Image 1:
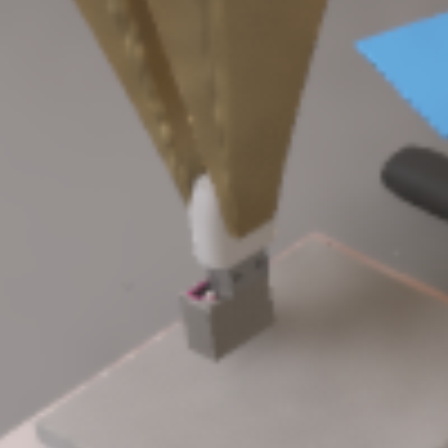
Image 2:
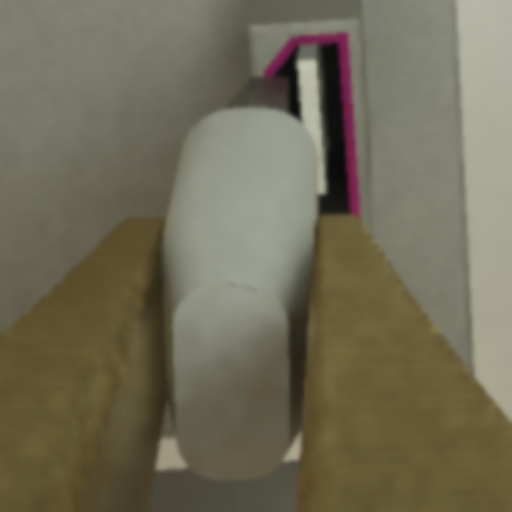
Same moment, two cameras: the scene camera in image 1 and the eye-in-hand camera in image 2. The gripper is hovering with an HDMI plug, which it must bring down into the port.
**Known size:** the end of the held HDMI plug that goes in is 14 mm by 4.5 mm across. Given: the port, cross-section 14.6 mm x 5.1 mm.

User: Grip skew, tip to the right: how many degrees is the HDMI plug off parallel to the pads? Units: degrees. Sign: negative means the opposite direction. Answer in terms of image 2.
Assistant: 0

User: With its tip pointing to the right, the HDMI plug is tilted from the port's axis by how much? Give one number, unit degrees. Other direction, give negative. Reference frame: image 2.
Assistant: 0

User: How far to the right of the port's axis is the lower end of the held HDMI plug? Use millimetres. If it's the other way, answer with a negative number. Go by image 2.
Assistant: -3.8

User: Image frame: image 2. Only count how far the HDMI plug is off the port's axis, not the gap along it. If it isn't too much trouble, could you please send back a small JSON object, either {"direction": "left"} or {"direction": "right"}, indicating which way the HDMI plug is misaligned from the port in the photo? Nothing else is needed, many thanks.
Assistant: {"direction": "left"}

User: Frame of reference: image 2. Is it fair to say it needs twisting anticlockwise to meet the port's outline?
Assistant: Yes

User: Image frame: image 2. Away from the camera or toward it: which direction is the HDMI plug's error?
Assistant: Away from the camera.
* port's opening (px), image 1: (223, 281)
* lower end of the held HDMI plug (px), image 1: (243, 283)
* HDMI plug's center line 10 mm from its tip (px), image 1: (236, 243)
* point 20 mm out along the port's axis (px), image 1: (210, 200)
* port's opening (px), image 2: (311, 133)
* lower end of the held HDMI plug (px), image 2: (259, 160)
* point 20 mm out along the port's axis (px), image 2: (303, 287)
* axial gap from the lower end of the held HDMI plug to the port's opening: 0.2 mm
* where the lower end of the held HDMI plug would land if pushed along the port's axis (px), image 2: (259, 159)
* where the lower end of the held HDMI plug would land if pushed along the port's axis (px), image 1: (243, 284)
